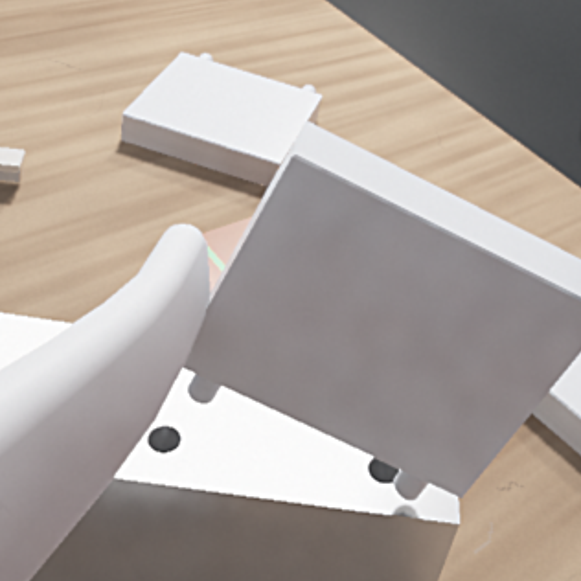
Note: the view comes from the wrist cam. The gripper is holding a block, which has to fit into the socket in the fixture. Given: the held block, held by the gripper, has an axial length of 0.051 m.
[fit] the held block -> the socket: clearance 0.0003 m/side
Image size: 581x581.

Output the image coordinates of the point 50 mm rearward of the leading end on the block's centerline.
x=453, y=221
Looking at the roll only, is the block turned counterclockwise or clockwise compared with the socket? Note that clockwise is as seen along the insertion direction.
Clockwise
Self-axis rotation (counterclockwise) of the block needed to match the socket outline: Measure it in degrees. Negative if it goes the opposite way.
7
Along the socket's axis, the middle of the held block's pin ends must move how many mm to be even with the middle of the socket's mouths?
7.7 mm
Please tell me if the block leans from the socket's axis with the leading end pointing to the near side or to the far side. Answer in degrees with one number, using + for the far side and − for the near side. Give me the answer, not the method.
-2
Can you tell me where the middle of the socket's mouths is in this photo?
x=275, y=454
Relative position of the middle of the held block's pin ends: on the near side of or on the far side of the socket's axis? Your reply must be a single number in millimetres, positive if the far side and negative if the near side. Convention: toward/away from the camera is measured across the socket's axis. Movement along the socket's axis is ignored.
-2.8
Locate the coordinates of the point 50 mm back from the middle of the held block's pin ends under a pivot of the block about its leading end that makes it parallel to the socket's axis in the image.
x=364, y=197
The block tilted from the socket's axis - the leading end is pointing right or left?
Left
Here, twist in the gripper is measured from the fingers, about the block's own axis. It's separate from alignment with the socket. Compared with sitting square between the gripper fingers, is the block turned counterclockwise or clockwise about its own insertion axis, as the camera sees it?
Clockwise
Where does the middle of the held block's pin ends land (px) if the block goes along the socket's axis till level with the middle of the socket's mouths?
x=295, y=474
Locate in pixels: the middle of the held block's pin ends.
x=303, y=442
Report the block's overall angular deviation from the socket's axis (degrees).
15 degrees
